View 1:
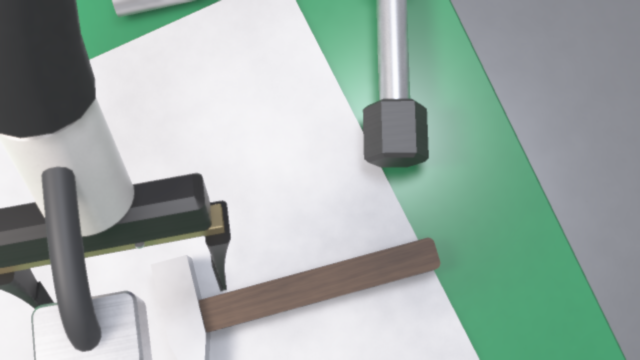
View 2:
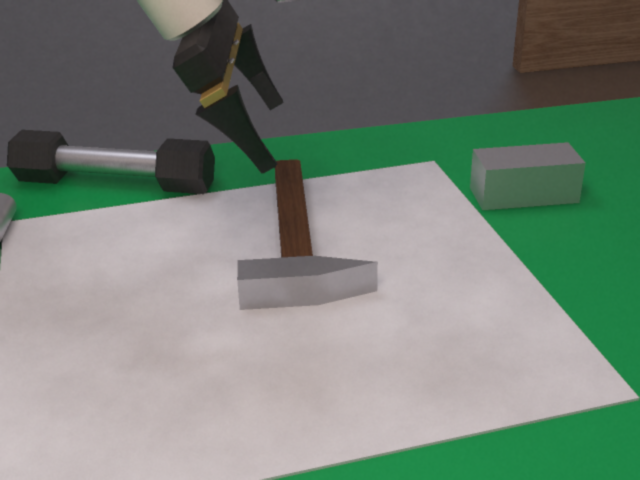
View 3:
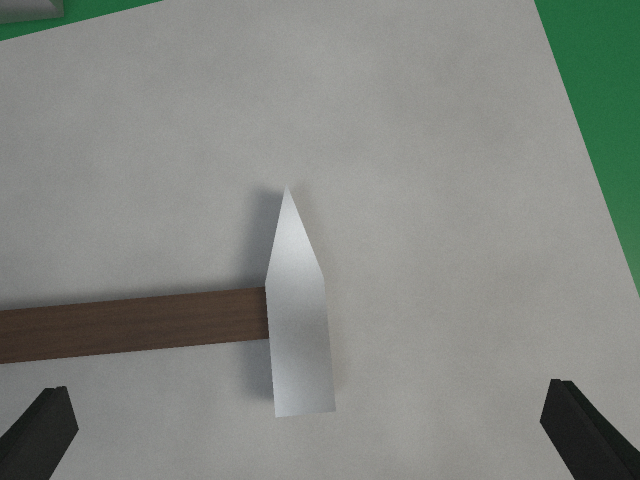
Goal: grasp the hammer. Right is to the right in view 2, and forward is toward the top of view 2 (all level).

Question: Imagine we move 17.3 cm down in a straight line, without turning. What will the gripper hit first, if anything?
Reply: The hammer
